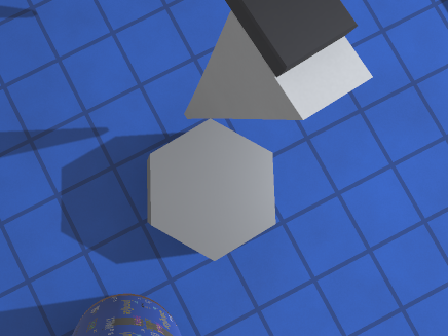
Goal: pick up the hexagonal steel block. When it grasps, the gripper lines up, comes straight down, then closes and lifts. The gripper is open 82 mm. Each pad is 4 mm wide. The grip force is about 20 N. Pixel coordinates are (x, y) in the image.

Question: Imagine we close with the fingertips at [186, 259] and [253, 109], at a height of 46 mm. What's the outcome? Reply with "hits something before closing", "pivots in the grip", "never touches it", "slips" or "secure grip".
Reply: never touches it
